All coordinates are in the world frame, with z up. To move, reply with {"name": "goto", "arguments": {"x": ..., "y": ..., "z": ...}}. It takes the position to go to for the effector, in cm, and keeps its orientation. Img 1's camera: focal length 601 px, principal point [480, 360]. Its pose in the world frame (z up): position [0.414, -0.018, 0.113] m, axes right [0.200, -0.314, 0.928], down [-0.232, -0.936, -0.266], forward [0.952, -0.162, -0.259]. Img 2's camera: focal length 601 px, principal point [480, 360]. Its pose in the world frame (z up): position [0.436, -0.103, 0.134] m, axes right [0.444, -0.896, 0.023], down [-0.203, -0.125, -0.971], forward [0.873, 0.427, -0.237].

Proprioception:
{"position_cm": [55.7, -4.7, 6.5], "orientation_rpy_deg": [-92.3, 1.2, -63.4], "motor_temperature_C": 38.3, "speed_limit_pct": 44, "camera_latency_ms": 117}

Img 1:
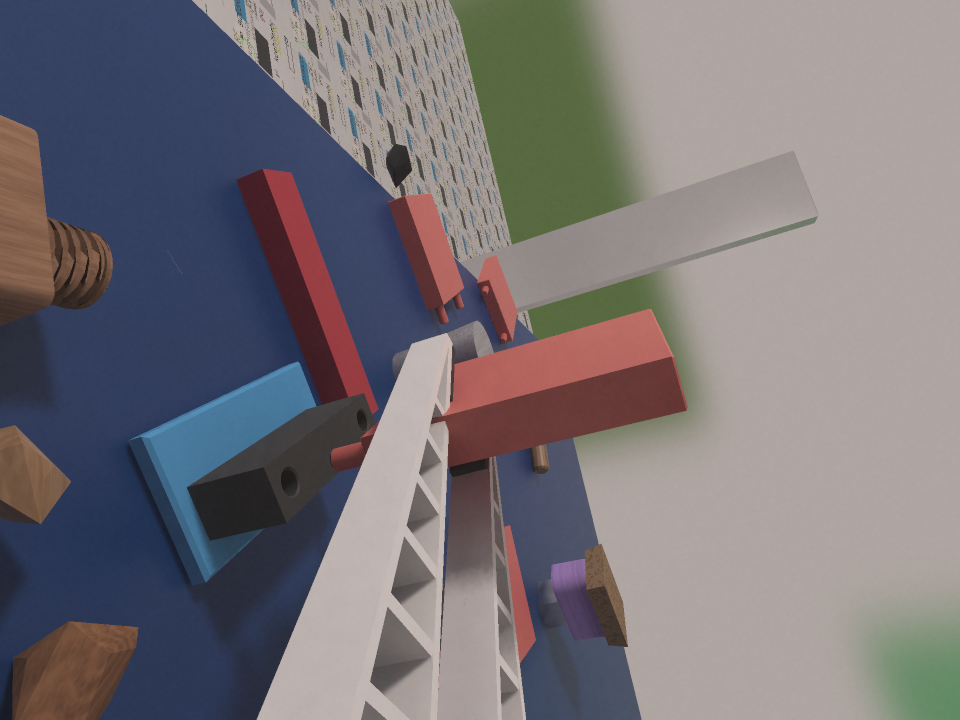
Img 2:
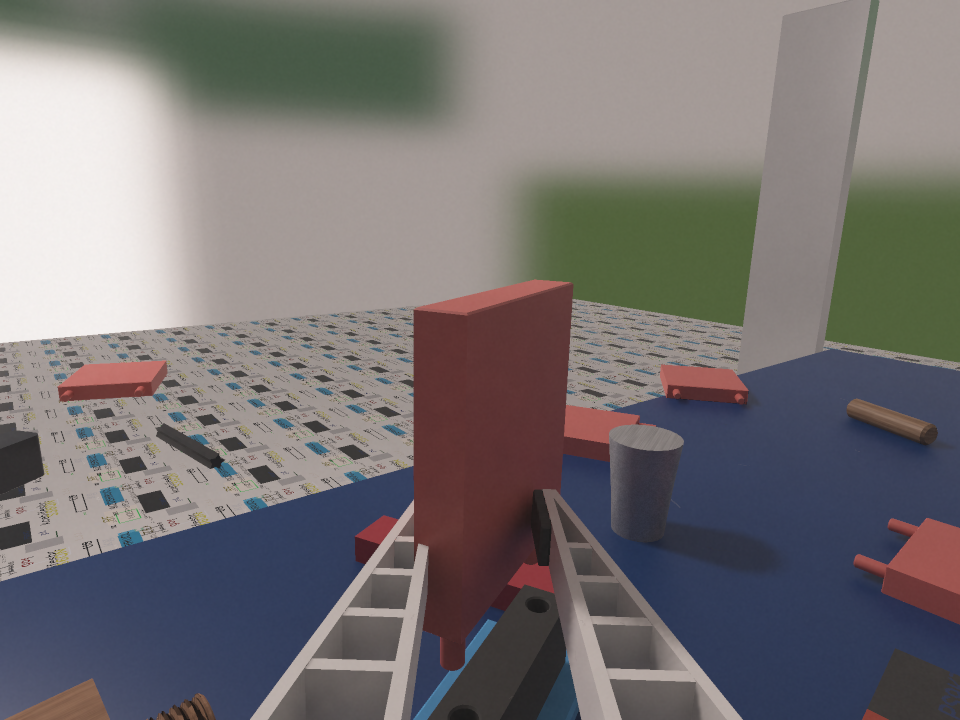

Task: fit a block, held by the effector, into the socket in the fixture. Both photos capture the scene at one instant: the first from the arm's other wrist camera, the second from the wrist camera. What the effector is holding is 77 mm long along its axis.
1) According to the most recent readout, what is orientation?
[-92.3, 1.2, -63.4]
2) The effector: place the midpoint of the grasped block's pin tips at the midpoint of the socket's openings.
{"name": "goto", "arguments": {"x": 55.8, "y": -5.0, "z": 5.1}}
